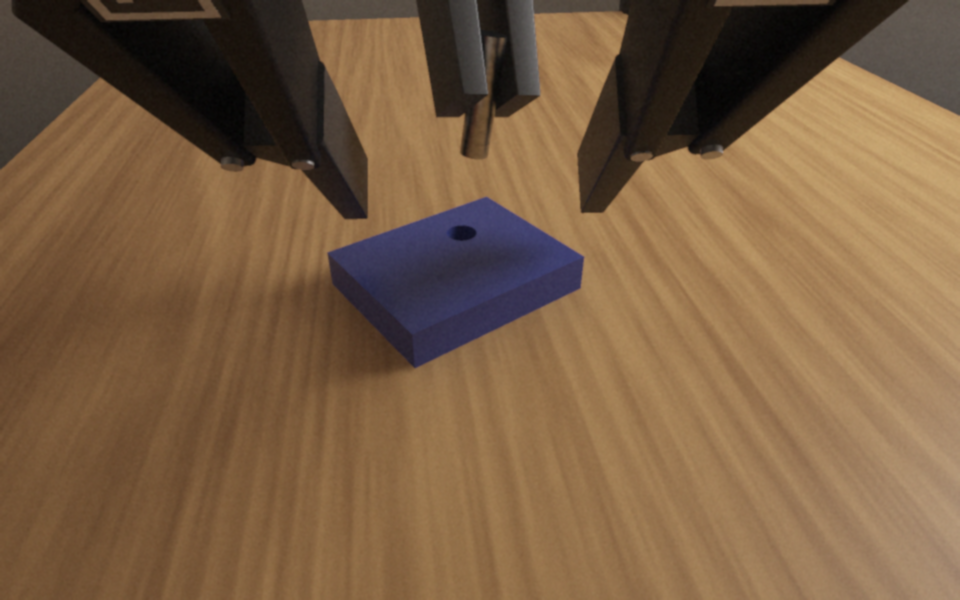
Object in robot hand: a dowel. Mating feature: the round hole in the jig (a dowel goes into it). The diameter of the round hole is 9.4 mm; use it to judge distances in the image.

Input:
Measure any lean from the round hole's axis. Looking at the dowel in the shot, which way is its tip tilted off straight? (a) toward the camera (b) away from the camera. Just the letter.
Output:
a
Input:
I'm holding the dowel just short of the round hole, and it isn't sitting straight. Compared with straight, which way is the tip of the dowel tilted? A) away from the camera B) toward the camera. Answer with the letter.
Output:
B
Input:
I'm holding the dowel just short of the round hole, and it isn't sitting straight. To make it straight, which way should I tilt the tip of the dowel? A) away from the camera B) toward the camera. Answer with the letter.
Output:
A
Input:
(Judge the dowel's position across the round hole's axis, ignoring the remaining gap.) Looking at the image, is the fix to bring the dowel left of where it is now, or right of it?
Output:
The fix is to bring it left.
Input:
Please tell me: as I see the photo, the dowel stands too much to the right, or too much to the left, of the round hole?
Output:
Too much to the right
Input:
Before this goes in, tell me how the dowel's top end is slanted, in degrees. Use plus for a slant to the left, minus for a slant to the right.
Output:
-8°
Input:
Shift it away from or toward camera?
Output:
Away
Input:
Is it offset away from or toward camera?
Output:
Toward
